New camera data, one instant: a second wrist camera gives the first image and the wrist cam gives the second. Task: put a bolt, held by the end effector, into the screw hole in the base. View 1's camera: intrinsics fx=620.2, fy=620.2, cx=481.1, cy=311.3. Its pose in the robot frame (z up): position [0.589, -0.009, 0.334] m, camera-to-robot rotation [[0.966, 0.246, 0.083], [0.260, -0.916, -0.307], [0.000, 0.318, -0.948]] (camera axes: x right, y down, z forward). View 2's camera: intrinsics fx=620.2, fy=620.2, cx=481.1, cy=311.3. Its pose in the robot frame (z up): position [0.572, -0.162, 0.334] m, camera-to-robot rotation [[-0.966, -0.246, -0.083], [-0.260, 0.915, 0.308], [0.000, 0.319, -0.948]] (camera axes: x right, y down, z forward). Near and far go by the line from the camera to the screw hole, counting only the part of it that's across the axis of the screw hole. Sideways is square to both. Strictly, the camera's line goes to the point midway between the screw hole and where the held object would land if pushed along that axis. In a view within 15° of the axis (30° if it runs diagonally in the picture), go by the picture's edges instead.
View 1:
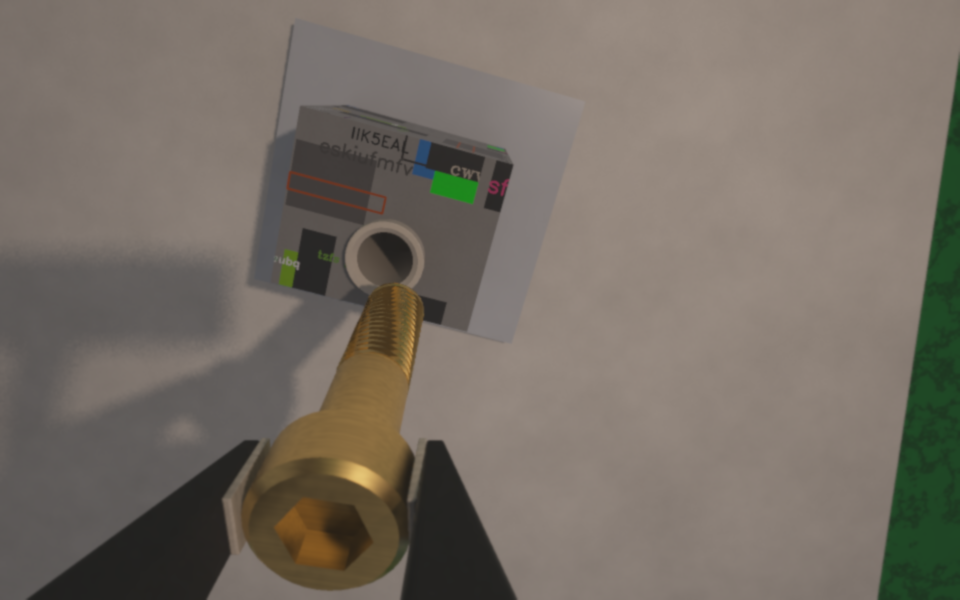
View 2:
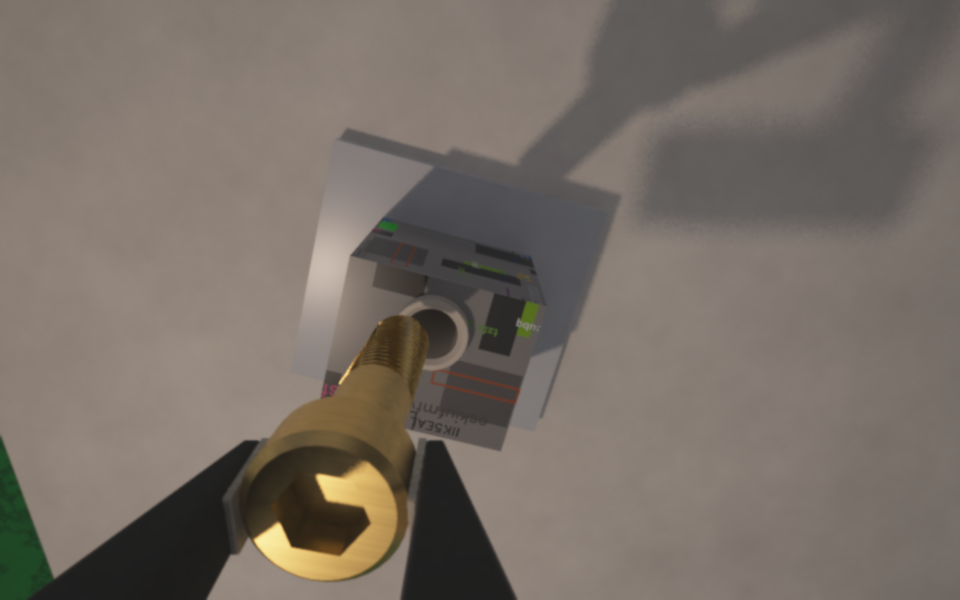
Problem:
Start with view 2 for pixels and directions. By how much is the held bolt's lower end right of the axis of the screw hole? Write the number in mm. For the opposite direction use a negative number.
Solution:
-10.0
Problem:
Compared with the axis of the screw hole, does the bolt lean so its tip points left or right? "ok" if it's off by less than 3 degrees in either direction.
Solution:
ok
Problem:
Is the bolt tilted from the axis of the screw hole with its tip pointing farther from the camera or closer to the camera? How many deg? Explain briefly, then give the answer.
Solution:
If it were straight, the bolt would be seen about 23° from end-on
It's seen about 19° from end-on
Its back end leans 23 - 19 = 4° closer to the camera, so its tip points farther from the camera
So: farther, 4 degrees
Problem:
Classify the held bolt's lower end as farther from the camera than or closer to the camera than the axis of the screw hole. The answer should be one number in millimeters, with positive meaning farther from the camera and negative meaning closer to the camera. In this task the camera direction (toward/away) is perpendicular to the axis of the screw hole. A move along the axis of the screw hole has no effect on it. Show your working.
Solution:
View 2: tip at (400, 341), screw hole at (430, 336)
View 1: tip at (395, 309), screw hole at (384, 260)
Let g be the gap along the axis, d the offset away from view 2's camera, and s the offset to the right in view 2
s ≈ -10.0 mm
In view 2 it looks 4.0 mm out along the axis: 0.36 g + 0.93 d + 0.05 s = 4.0
In view 1 it looks 11.9 mm out along the axis: 0.28 g - 0.92 d + 0.28 s = 11.9
Solving: g = 30.1 mm, d = -6.8 mm
So: -6.8
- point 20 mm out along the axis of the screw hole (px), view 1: (375, 274)
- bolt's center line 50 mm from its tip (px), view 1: (372, 382)
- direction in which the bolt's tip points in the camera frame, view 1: [-0.01, -0.39, 0.92]
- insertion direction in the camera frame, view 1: [0.00, -0.32, 0.95]
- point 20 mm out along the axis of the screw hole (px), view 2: (426, 355)
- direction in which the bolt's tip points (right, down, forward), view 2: [0.01, -0.25, 0.97]
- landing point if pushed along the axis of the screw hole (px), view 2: (410, 313)
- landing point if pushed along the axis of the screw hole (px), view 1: (405, 284)
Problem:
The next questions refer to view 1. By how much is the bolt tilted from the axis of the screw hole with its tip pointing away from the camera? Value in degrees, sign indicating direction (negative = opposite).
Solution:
-4
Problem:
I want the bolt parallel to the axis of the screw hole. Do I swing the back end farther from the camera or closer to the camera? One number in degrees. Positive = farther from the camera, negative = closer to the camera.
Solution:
-4
